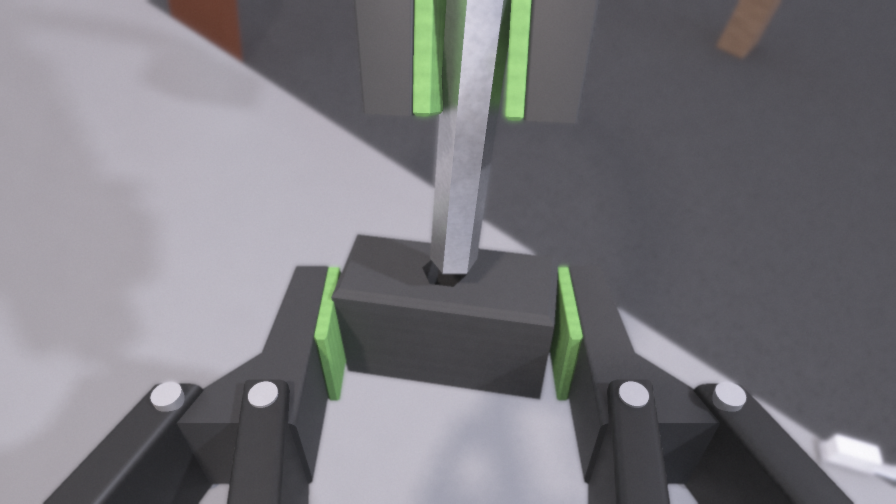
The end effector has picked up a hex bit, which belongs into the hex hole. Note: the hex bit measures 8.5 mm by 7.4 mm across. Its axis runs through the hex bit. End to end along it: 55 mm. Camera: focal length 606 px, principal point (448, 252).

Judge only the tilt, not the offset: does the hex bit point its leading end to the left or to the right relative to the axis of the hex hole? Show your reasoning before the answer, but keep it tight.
Leading end at (453, 260)
30 mm back along its center line: (468, 117)
If it were straight, that would be at (453, 114)
The difference has a component of 15.5 px to the right
At about 6.98 px/mm, that's 15.5 / 6.98 = 2.2 mm
Its back end leans asin(2.2 / 30) = 4° that way, so its leading end points to the left
Answer: left
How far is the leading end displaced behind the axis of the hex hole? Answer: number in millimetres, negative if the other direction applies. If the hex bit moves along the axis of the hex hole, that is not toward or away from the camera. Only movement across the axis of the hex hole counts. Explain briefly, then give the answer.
Leading end at (453, 260), hex hole at (445, 270)
Gap along the axis ≈ 6.3 mm
Pushed straight in, it lands at (453, 283)
Its miss has a component of 13.6 px toward the viewer
Scale that way ≈ 3.92 px/mm
Offset = 13.6 / 3.92 = 3.5 mm
Answer: -3.5
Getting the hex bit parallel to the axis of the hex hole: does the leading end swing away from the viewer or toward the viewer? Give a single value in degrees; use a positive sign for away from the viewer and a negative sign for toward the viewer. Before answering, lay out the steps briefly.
If it were straight, the hex bit would be seen about 44° from end-on
It's seen about 43° from end-on
Its back end leans 44 - 43 = 1° toward the viewer, so its leading end points away from the viewer
Answer: -1
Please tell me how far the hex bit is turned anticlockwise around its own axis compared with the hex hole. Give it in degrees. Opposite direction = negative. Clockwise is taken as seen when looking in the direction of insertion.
13
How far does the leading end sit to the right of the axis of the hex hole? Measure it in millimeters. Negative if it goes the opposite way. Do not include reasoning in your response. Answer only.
1.5
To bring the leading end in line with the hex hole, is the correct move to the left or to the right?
left
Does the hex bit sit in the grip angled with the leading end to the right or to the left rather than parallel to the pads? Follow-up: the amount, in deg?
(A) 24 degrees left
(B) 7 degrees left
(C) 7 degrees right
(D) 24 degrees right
B
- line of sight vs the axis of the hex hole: 43 degrees
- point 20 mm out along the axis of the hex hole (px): (443, 188)
